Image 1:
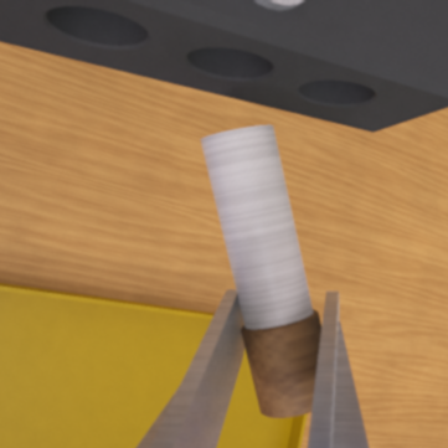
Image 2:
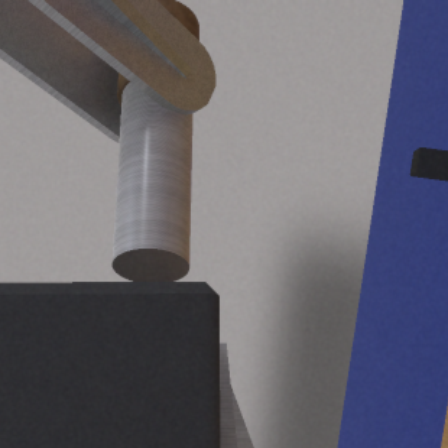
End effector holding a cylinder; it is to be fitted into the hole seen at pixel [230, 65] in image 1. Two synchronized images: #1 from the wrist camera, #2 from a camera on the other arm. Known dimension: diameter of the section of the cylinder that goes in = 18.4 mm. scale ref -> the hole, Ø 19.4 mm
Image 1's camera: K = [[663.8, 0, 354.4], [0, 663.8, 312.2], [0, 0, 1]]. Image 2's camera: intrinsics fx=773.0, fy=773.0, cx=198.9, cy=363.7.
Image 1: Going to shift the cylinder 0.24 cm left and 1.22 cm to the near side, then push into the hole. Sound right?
No. Tilt the cylinder's tail end 16 degrees left and 9 degrees to the near side, pivoting on its tip. Then make that move, and guide it straight in.
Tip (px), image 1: x=237, y=132
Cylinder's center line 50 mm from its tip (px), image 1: x=280, y=324
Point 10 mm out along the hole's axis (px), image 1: x=228, y=108
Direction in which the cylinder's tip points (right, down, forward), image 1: [-0.20, -0.96, -0.20]
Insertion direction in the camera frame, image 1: [0.05, -1.00, 0.00]
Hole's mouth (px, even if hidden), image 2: x=104, y=315
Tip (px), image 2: x=150, y=267
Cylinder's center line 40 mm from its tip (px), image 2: x=156, y=126
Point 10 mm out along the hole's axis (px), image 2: x=104, y=272
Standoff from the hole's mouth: 1.22 cm
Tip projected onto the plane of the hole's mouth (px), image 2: x=151, y=318
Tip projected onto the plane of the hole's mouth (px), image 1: x=239, y=84
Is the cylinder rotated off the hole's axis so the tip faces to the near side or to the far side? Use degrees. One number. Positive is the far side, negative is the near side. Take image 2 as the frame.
-18
